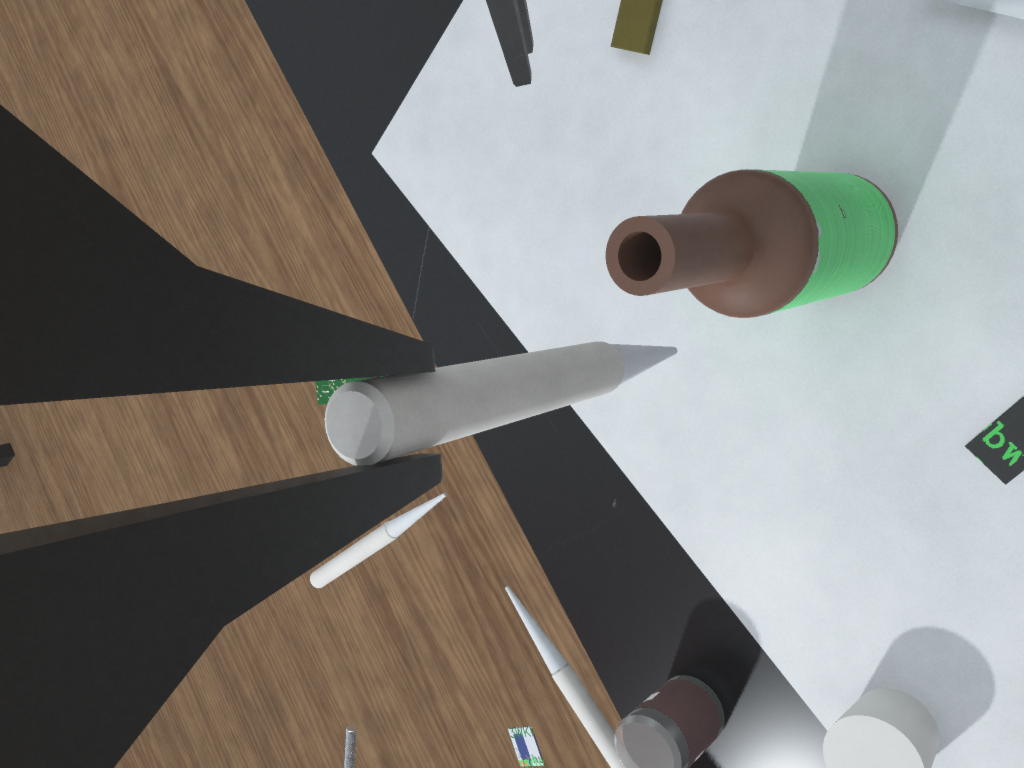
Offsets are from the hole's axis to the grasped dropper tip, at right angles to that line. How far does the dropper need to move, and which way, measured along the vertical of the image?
22.4 mm toward the top

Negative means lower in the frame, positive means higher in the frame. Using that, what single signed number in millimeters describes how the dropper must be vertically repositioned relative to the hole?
+22.4 mm

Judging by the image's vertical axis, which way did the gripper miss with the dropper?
Down

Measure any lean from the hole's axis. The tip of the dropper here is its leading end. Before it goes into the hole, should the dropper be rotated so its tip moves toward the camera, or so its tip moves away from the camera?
It should be rotated so its tip moves toward the camera.

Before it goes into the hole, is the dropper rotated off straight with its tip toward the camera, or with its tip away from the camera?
It's rotated with its tip away from the camera.

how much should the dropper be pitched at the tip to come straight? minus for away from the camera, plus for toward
+11°

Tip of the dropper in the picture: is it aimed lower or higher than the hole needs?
lower

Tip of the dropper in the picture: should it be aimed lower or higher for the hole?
higher

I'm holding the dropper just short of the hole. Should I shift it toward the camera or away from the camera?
I should shift it away from the camera.
